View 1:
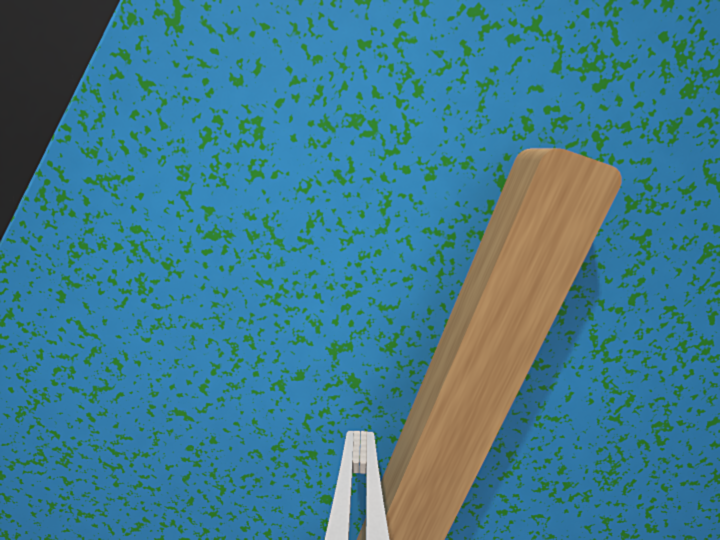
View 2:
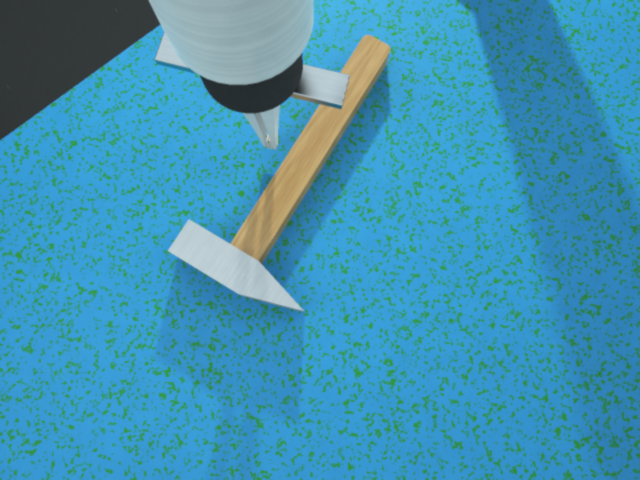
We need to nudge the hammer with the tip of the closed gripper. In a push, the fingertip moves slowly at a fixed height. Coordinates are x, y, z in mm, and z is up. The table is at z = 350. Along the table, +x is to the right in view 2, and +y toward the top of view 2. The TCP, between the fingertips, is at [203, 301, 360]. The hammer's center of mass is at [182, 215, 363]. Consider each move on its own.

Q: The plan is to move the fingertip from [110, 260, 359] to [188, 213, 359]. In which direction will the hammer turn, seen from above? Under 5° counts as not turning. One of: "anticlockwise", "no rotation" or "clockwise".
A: no rotation

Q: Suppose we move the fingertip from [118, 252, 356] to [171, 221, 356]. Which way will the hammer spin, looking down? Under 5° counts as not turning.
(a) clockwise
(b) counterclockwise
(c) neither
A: c

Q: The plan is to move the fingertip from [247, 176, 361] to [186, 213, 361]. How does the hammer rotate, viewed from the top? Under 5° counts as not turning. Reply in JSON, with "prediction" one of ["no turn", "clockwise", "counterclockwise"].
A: {"prediction": "no turn"}

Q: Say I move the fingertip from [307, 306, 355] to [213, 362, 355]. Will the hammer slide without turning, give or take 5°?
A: No.

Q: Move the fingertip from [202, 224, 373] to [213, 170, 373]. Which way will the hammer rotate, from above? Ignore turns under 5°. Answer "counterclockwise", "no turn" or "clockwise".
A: clockwise

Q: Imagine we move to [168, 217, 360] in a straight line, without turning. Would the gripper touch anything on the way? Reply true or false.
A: true

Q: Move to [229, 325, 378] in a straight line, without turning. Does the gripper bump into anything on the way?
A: No

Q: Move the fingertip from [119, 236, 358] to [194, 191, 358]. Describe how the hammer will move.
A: It slides, and turns counterclockwise by about 30° (seen from above).

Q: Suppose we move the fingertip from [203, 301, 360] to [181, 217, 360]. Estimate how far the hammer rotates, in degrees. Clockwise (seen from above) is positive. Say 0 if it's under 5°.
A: 16

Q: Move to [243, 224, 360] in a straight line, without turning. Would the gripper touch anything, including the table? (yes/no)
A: yes

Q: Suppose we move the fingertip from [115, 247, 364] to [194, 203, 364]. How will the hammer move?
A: It slides, and turns counterclockwise by about 20° (seen from above).

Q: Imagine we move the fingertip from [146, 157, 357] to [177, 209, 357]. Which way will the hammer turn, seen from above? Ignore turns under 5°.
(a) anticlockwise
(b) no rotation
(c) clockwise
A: b

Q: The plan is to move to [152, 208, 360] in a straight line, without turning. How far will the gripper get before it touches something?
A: About 79 mm
